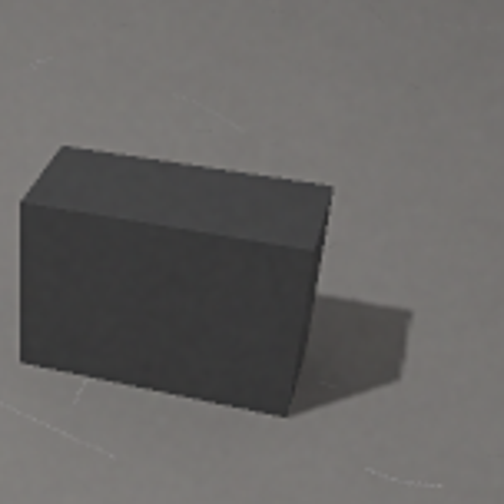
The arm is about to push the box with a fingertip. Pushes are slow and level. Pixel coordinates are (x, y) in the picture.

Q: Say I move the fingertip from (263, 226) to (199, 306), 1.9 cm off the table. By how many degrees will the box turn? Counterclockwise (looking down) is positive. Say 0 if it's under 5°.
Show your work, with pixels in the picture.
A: In the picture, it goes mostly down.
The center of mass is at (170, 277). Projected to the push's height, it's at (169, 297).
The push's line passes right of the center of mass.
Pushing down, right of the center of mass, turns it clockwise.
Answer: -41
